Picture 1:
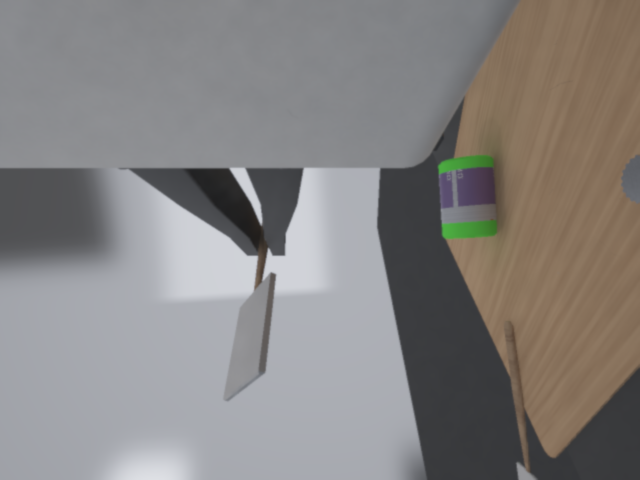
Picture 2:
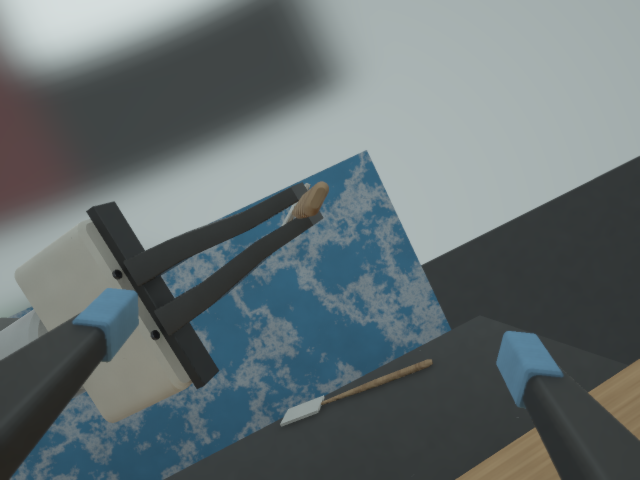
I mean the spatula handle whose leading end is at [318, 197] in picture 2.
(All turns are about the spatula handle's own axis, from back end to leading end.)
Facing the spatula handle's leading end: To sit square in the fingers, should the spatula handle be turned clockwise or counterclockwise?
clockwise

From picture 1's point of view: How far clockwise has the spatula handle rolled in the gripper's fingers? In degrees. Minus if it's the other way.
+31.9

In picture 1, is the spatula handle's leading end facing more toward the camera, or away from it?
away
